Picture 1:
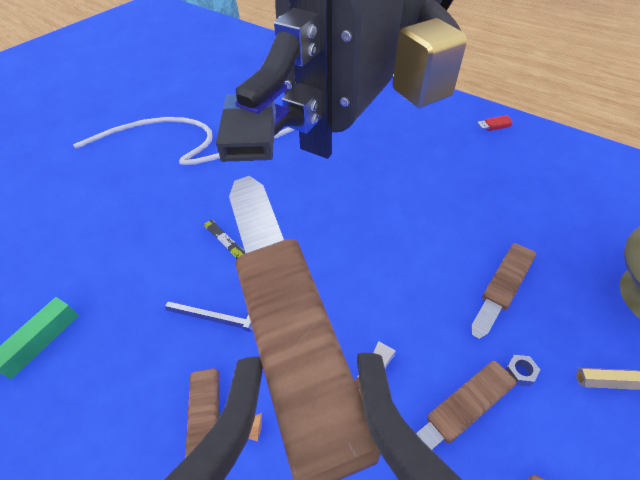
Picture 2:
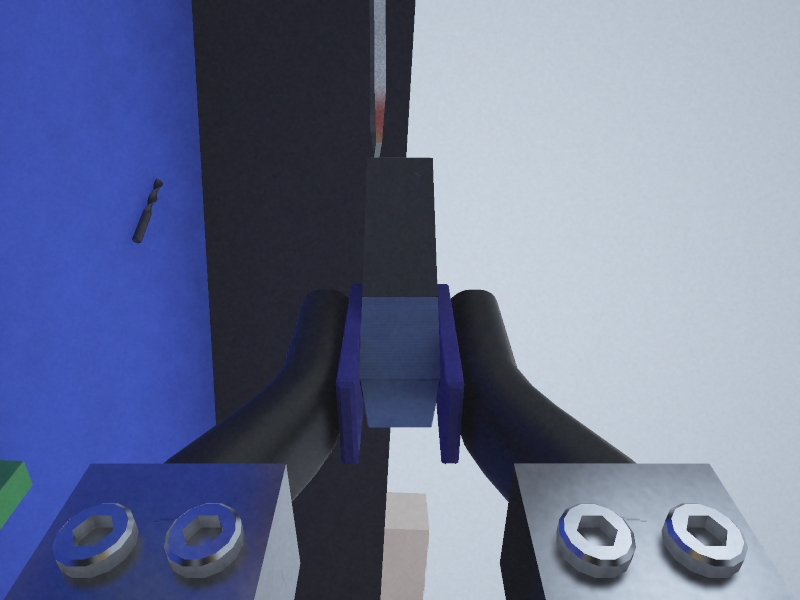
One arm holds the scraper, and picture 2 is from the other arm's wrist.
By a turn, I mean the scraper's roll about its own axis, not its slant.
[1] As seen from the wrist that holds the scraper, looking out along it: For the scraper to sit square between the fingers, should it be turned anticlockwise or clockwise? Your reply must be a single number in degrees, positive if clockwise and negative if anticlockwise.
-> 6
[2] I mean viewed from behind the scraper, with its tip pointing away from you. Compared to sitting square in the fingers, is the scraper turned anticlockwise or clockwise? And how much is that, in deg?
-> anticlockwise, 6°
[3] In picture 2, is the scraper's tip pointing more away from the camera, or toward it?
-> toward
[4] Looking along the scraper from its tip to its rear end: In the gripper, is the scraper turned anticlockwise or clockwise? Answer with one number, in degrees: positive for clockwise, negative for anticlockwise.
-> 6
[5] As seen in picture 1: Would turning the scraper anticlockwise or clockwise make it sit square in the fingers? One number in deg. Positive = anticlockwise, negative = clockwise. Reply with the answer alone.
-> -6
